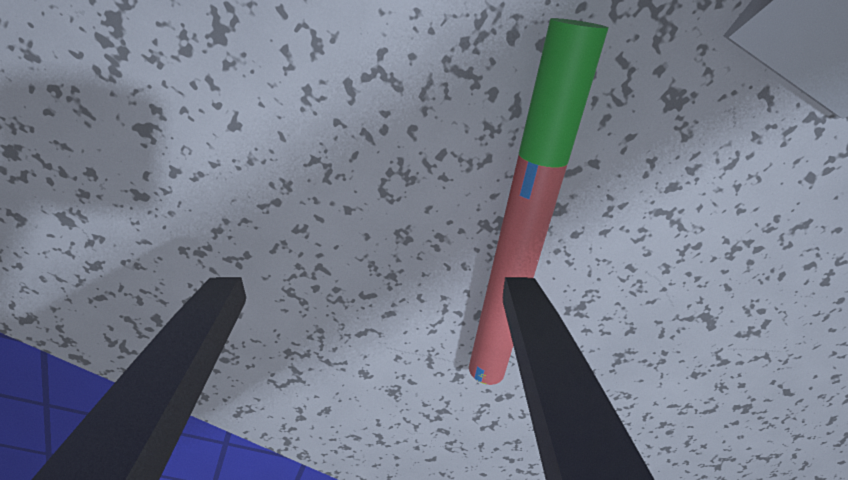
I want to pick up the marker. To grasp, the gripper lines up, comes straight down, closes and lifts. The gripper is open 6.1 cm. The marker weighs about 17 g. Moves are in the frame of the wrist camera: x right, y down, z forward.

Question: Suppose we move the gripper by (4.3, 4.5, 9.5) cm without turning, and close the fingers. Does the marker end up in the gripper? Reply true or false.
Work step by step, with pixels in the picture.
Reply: Open fingertips: (426, 366) and (562, 365)
Their height above the table: 0.6 cm
Way in: clear.
The fingers overlap it by 1.0 cm from their tips.
Width at the pads: 1.5 cm
Once gripped, the pads press on it head-on.
Weight: about 17 g
Center of mass: (522, 234), 6.9 cm horizontally from the middle of where it's gripped
The pads can hold that.
Answer: true

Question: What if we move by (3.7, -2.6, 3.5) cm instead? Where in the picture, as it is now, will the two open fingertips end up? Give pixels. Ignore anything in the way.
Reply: (407, 193) and (601, 193)
